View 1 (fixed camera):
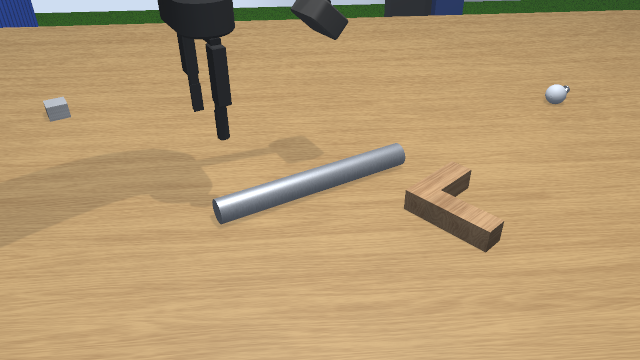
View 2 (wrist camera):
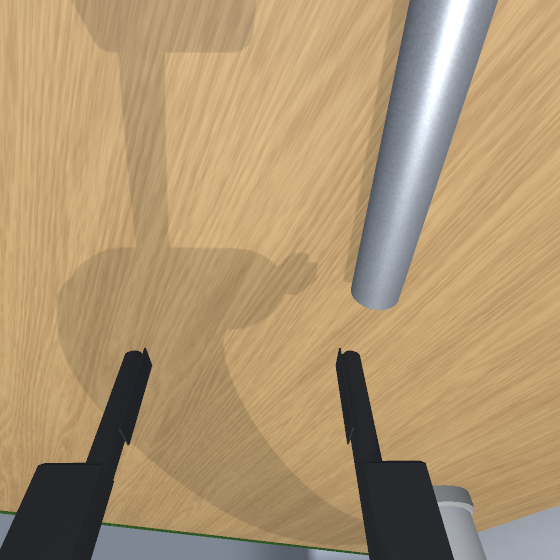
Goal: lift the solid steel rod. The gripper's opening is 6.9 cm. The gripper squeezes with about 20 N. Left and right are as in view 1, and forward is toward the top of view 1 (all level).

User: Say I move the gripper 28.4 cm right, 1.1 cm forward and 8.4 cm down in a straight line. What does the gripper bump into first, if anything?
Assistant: The solid steel rod
